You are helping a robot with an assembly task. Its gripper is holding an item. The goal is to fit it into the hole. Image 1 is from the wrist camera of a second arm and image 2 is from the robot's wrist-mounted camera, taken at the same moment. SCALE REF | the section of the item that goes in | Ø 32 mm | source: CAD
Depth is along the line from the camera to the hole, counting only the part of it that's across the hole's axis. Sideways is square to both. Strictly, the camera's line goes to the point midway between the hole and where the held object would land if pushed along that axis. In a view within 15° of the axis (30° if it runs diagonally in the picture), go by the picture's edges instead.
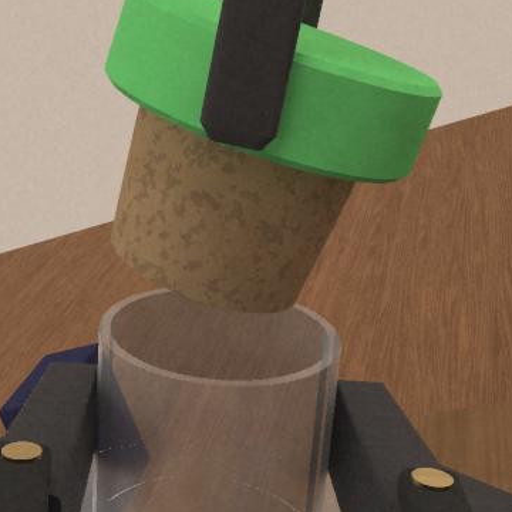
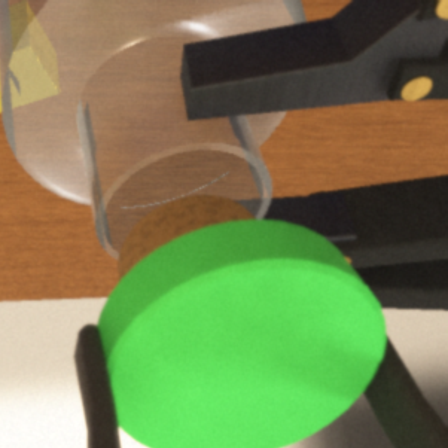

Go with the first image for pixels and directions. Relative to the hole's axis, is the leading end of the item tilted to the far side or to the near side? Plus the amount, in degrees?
far side, 1°

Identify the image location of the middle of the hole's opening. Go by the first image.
[219, 330]

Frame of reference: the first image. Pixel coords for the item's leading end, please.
[204, 264]

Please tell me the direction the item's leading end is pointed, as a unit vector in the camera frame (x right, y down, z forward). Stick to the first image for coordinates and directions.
[-0.31, 0.91, 0.27]

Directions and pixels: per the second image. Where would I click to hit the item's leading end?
[188, 258]

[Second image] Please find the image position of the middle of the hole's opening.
[181, 213]

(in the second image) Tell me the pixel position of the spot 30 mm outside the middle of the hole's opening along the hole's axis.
[213, 327]

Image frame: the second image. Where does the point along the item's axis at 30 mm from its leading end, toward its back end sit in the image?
[231, 353]

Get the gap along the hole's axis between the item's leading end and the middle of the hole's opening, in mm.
10.1 mm

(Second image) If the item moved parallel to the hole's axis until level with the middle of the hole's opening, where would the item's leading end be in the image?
[178, 223]

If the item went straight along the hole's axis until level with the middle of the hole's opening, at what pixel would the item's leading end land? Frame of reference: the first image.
[199, 327]
